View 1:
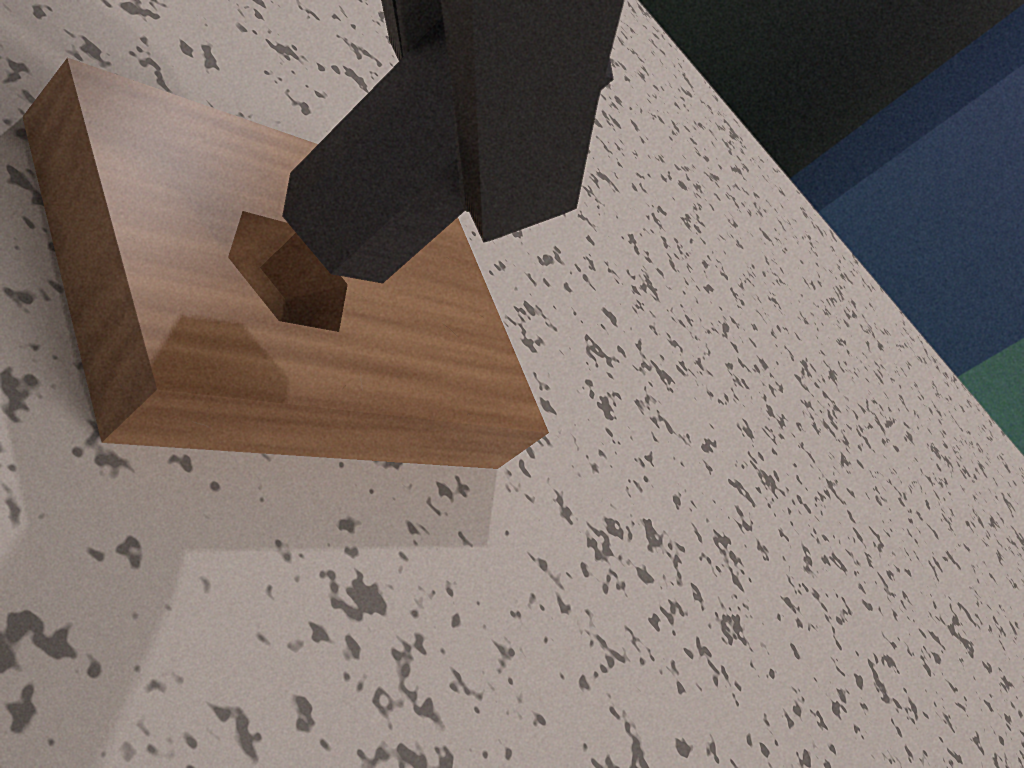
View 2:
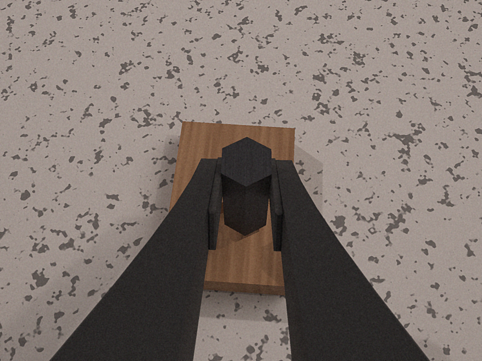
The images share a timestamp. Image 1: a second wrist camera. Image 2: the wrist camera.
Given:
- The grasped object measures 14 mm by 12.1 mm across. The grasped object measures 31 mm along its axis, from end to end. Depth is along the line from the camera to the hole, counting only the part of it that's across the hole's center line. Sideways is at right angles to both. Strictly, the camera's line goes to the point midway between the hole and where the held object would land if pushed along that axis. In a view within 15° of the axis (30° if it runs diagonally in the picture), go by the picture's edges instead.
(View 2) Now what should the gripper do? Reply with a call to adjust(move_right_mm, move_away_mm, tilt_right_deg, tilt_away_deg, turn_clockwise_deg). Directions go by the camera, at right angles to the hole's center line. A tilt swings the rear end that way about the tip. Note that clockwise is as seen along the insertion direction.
adjust(-2.4, 3.2, 0, 0, 3)

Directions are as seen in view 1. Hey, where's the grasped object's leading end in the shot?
(336, 228)

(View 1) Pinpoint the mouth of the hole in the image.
(290, 271)

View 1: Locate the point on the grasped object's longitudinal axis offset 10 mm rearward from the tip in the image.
(402, 166)

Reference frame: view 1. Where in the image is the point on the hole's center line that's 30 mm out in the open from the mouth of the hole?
(484, 87)

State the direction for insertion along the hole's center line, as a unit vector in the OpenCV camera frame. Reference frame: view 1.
[-0.69, 0.52, 0.50]

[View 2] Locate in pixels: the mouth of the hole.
(237, 218)

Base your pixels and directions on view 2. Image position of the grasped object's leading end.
(245, 213)

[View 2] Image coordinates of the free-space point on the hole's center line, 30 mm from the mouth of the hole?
(236, 171)

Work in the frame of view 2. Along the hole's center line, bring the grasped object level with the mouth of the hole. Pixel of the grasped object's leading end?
(245, 227)

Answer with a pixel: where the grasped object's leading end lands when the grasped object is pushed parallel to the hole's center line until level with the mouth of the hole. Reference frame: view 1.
(275, 287)

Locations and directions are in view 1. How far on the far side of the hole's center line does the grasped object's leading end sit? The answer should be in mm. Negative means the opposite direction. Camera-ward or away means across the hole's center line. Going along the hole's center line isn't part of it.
-4.0
